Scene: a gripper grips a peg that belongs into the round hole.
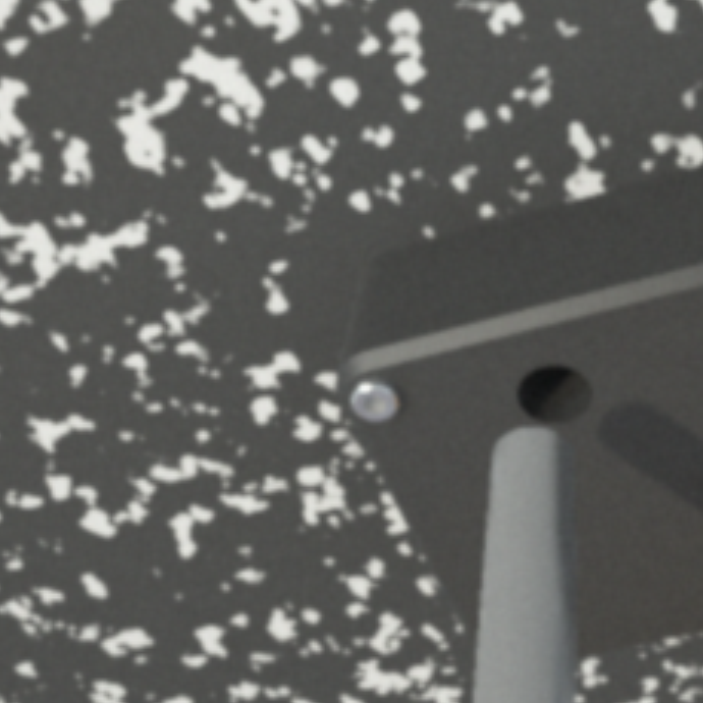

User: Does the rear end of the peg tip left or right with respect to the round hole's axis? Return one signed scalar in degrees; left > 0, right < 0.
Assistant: 0
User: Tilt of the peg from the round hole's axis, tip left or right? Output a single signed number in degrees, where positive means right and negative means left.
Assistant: 0
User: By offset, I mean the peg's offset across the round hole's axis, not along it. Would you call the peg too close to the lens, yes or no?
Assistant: Yes
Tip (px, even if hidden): [533, 452]
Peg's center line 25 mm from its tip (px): [527, 643]
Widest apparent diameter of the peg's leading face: 65 px
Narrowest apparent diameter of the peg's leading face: 48 px
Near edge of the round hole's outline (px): [555, 365]
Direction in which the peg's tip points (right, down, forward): [0.03, -0.54, 0.84]
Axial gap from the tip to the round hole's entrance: 15 mm
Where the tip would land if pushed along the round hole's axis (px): [536, 364]
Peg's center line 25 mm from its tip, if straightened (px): [529, 643]
